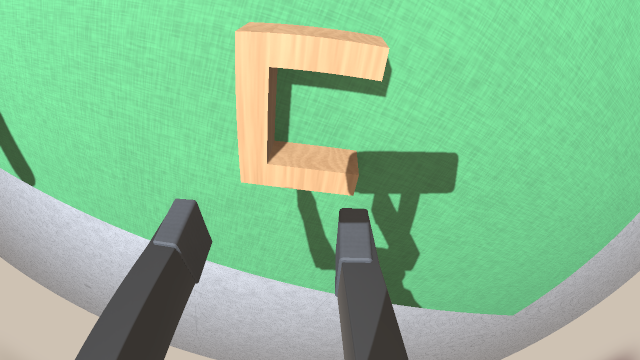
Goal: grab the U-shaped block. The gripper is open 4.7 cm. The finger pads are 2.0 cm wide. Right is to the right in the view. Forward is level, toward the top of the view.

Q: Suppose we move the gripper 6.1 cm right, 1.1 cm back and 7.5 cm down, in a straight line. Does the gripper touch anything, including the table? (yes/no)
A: no
